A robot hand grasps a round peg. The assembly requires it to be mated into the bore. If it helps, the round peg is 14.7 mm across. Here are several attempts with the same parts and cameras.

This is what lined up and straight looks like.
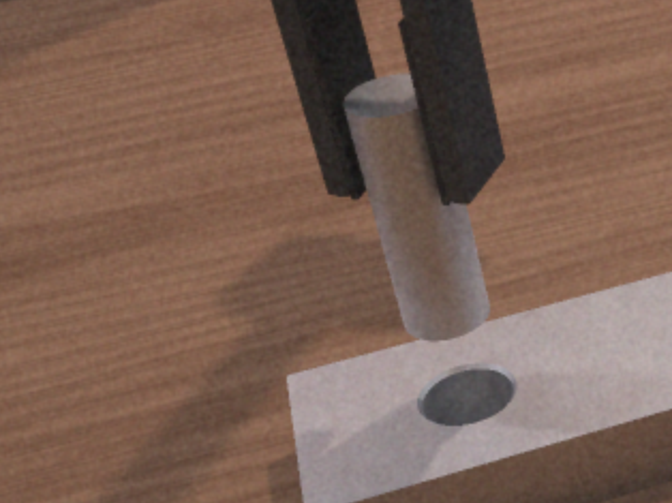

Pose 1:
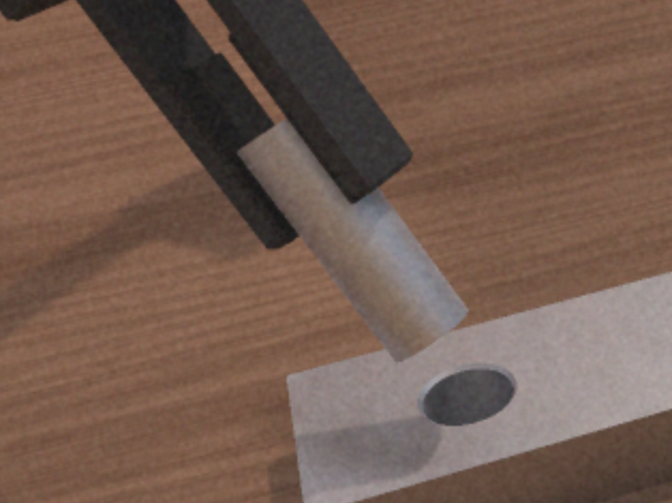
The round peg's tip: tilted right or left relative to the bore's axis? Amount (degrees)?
Right, 21 deg

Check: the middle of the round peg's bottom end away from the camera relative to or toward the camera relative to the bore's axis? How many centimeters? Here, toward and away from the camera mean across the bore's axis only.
Toward, 0.5 cm

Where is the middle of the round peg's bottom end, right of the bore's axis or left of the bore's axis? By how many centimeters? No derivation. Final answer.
Left, 0.3 cm

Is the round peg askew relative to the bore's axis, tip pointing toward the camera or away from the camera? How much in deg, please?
Toward, 24 deg
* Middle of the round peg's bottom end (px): (431, 335)
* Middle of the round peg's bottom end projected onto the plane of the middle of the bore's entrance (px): (453, 416)
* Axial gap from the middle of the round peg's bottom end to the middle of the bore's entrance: 1.8 cm

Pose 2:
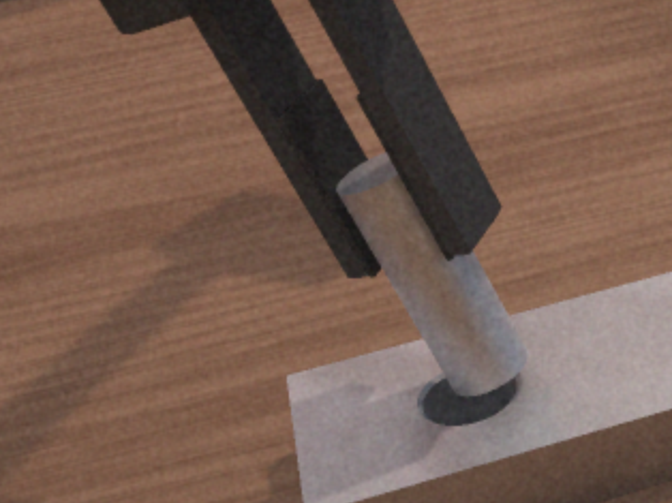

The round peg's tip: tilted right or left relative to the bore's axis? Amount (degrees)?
Right, 14 deg

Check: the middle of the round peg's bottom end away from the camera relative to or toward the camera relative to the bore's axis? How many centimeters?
Away, 0.1 cm

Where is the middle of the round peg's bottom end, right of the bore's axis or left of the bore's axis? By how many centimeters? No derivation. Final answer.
Right, 0.5 cm

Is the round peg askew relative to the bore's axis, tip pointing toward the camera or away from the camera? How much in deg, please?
Toward, 9 deg
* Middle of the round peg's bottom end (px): (490, 370)
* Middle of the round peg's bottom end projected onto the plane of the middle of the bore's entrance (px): (493, 382)
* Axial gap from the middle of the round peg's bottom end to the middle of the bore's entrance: 0.3 cm

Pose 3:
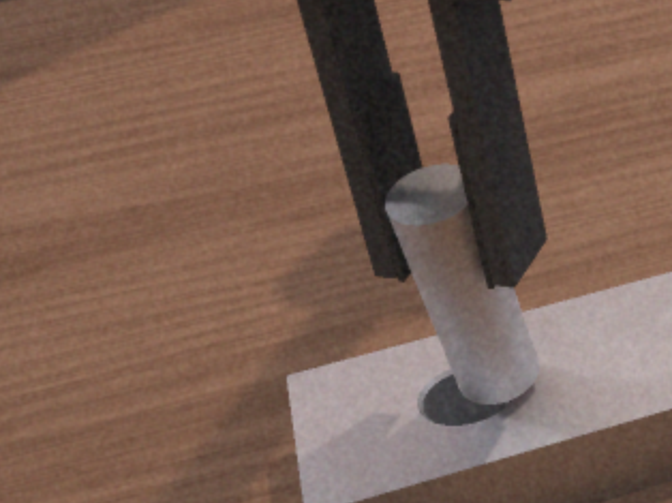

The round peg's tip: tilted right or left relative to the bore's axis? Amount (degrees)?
Right, 5 deg

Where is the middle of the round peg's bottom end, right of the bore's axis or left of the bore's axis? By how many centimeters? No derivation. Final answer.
Right, 0.6 cm

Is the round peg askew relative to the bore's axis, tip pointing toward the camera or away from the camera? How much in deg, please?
Away, 9 deg
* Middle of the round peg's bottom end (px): (498, 373)
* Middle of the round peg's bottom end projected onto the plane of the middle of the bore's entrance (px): (501, 385)
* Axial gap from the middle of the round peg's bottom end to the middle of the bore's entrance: 0.3 cm

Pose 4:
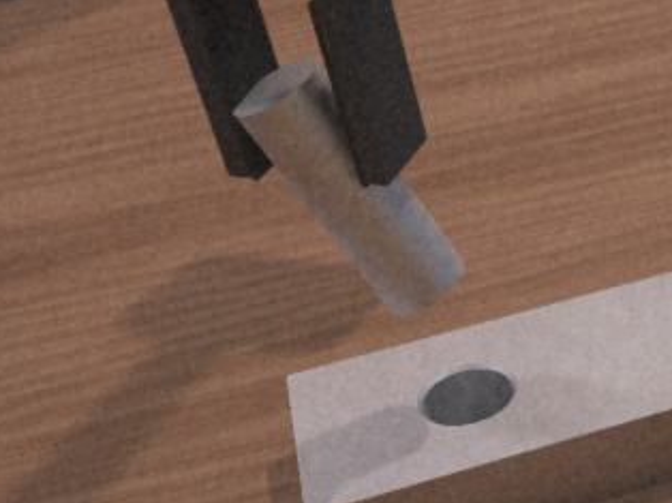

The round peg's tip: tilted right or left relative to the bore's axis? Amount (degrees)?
Right, 20 deg

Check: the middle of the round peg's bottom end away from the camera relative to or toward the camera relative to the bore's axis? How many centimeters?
Away, 0.1 cm

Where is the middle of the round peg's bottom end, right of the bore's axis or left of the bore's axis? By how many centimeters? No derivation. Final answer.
Left, 0.2 cm
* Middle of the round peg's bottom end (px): (426, 284)
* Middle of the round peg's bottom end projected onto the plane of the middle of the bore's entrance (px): (454, 392)
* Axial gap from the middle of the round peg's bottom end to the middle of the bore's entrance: 2.3 cm

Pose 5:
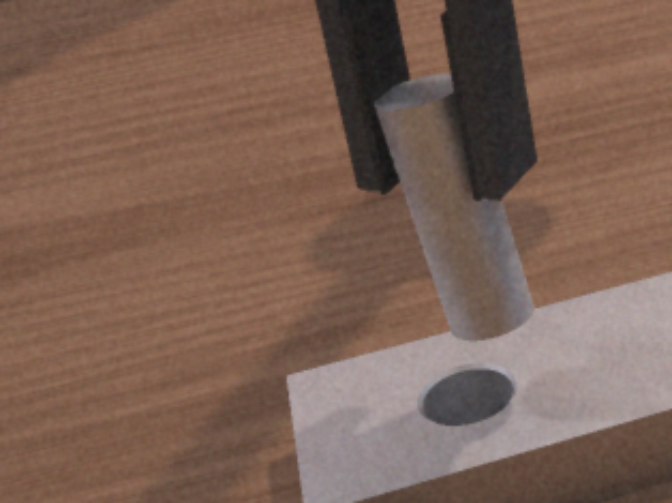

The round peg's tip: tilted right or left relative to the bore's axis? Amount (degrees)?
Right, 4 deg

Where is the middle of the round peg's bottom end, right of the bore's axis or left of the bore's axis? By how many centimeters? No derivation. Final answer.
Right, 0.7 cm

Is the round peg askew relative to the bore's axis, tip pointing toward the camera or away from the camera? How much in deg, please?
Toward, 8 deg
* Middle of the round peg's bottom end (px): (492, 318)
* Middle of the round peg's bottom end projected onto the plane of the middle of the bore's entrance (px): (508, 387)
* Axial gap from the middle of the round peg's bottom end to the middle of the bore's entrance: 1.5 cm
